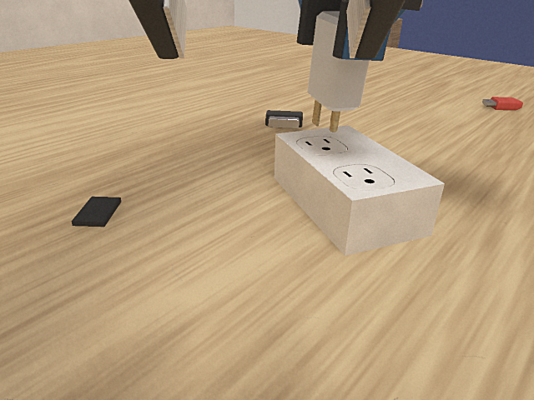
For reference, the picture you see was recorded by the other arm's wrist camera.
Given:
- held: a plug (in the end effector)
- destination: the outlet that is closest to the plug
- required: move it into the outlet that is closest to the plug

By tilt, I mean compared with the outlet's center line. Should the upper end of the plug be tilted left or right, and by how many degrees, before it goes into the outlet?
Left, 4 degrees

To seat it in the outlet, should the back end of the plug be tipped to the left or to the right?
left

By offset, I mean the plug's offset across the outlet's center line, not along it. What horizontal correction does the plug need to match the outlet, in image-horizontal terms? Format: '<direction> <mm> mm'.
left 3 mm

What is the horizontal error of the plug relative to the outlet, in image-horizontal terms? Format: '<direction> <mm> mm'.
right 3 mm

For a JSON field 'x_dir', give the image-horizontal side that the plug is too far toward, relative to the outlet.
right
